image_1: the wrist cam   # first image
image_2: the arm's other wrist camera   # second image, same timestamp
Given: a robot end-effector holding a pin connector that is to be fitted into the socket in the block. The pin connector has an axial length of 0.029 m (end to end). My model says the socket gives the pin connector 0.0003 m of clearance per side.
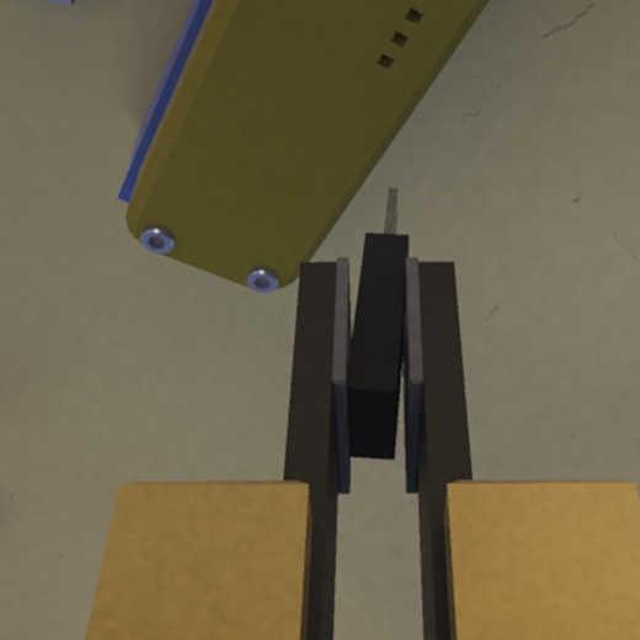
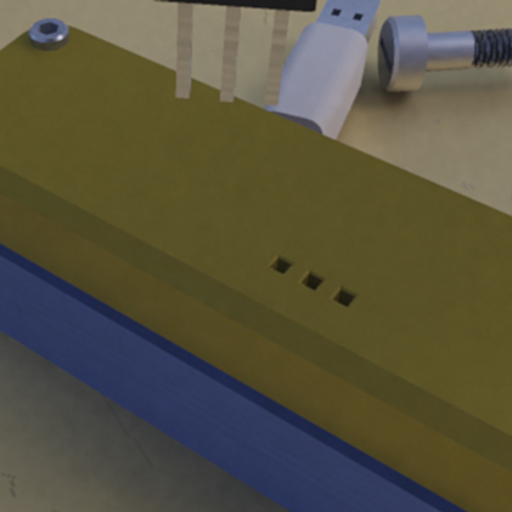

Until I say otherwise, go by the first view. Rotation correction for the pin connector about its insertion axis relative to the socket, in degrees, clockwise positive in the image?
+28.3

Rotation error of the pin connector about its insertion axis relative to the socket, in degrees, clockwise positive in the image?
-28.3

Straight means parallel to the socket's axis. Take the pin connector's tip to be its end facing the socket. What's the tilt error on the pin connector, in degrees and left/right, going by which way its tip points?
2.1° right

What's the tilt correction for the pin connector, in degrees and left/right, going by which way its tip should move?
2.1° left

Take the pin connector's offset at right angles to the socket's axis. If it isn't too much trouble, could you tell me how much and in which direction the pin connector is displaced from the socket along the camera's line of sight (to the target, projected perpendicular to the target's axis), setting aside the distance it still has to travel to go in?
8.9 mm away from the camera
